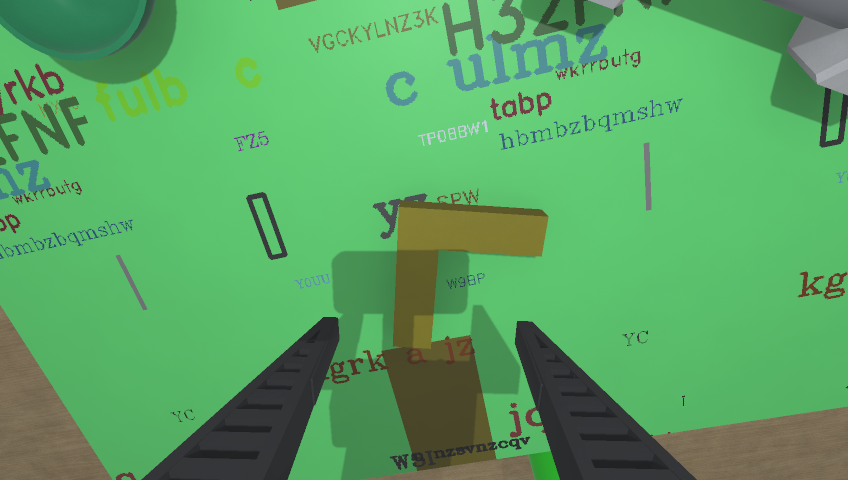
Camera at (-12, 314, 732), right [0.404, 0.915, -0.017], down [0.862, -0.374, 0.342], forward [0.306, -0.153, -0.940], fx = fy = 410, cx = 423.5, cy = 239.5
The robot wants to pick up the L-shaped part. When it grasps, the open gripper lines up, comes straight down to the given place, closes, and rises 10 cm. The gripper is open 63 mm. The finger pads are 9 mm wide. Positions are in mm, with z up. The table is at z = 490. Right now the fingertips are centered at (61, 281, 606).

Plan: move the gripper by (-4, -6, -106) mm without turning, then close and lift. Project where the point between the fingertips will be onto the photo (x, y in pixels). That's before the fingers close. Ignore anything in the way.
(416, 231)

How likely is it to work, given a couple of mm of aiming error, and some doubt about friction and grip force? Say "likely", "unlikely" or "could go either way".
unlikely

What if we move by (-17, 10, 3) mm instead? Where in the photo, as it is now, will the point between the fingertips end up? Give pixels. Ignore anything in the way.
(434, 285)

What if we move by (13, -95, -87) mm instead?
(292, 323)
